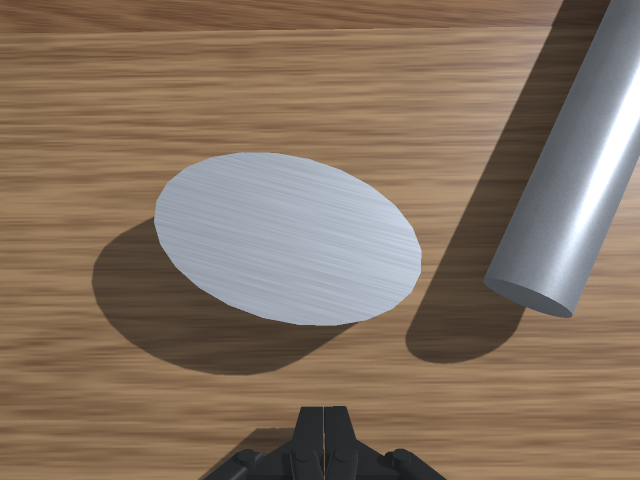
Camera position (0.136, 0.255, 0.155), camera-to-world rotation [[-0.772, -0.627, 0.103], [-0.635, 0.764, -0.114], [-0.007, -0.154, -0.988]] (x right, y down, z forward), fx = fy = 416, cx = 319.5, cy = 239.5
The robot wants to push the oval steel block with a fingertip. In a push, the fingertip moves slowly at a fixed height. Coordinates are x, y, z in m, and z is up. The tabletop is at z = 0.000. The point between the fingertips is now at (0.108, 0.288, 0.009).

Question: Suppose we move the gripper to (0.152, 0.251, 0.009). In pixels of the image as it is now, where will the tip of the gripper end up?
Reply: (292, 267)

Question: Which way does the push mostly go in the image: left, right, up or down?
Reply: up

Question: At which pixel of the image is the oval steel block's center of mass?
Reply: (289, 241)

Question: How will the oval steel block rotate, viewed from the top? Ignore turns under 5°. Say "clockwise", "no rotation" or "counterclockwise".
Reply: no rotation
